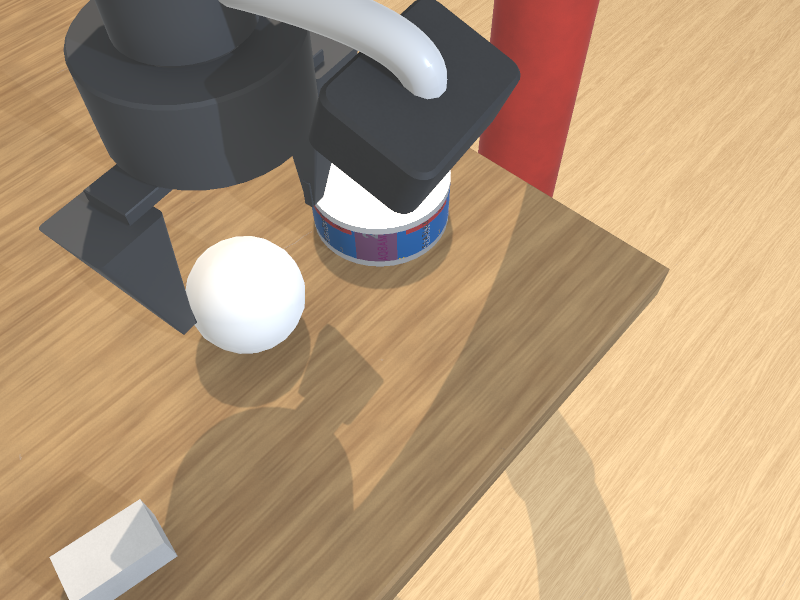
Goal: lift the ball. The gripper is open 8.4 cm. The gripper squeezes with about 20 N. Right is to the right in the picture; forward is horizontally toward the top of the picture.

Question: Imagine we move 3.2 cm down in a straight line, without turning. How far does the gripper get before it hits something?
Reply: All the way
